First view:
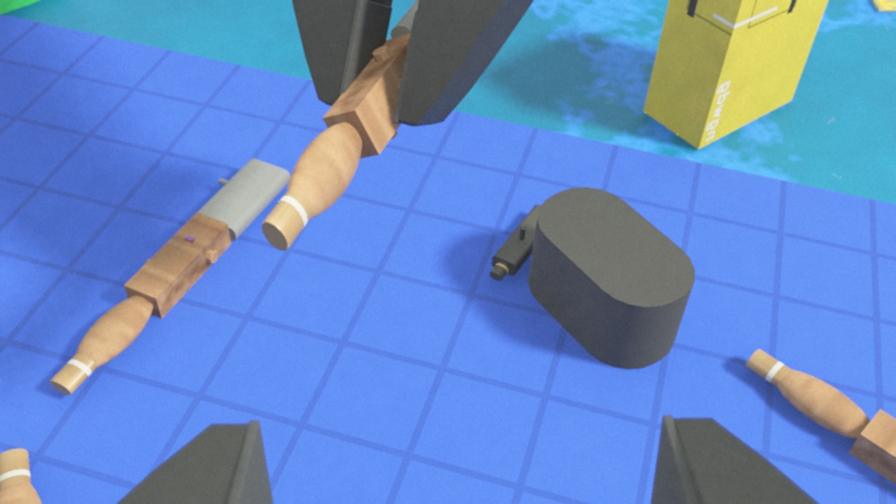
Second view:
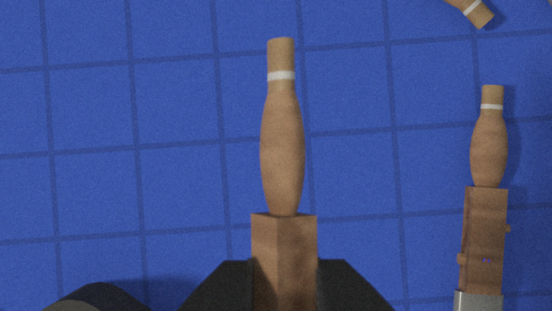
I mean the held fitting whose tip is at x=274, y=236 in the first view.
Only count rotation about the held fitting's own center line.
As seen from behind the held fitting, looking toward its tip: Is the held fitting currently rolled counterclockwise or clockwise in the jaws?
clockwise

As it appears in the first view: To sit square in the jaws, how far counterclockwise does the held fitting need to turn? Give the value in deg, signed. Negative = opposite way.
-28

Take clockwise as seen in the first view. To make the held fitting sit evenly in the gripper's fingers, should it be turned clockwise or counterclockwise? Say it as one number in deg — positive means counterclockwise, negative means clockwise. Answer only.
-28
